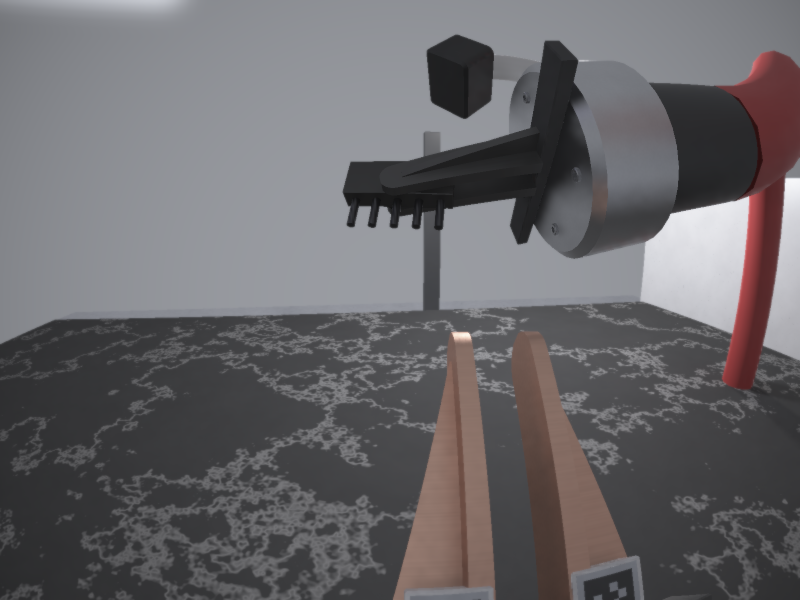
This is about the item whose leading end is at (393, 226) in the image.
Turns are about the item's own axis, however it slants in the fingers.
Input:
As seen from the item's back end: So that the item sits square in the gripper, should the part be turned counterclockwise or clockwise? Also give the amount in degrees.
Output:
0°
